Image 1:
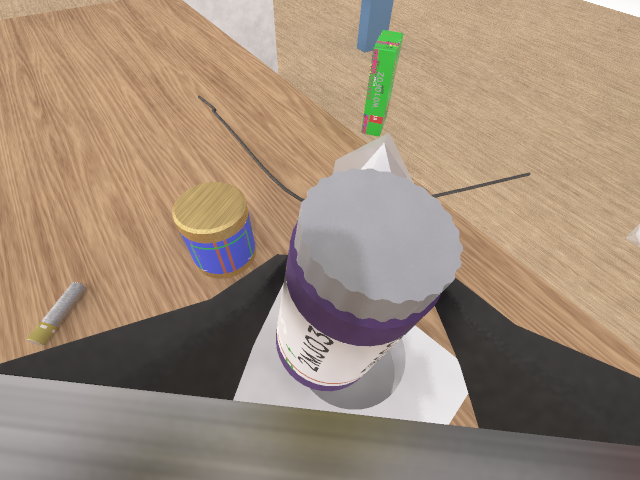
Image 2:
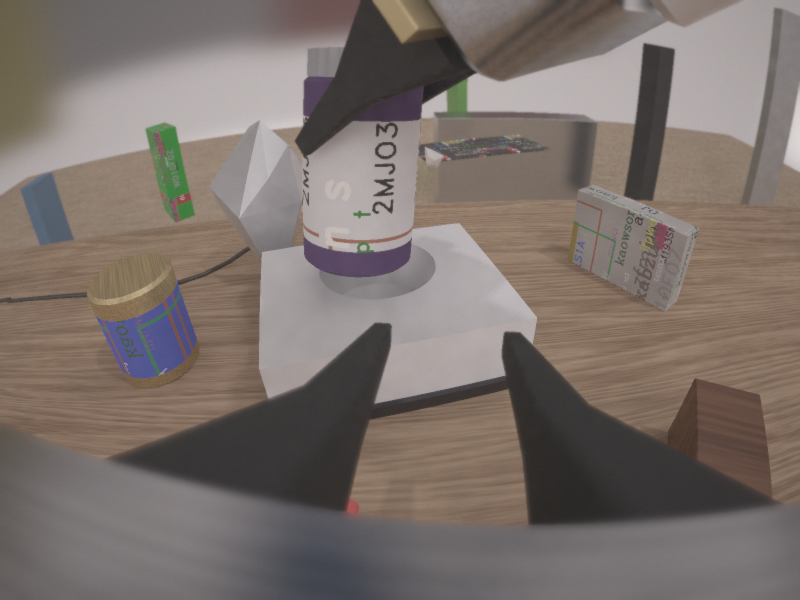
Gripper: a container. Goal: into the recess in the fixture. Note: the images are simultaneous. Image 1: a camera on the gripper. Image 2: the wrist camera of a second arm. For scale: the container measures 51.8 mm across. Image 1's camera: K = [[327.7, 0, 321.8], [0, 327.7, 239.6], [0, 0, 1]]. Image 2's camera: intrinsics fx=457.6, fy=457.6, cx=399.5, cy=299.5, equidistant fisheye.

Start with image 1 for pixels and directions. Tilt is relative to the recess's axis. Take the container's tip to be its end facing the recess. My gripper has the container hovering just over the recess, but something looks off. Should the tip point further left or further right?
Further right.
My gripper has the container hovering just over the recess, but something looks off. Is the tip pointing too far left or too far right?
Too far left.
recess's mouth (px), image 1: (350, 349)
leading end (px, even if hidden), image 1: (324, 339)
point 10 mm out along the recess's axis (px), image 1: (352, 342)
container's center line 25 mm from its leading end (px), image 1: (334, 321)
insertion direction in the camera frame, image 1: [-0.03, 0.62, 0.79]
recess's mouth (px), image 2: (377, 266)
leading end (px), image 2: (357, 255)
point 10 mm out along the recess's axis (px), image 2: (376, 249)
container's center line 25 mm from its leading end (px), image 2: (358, 206)
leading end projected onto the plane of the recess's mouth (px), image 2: (359, 279)
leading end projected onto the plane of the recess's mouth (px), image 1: (324, 348)
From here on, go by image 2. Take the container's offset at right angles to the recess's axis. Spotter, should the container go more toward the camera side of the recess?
No
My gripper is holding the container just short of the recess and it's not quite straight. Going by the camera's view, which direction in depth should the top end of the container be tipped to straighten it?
Toward the camera
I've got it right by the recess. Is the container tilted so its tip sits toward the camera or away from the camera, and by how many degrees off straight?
Tip toward the camera, 5°
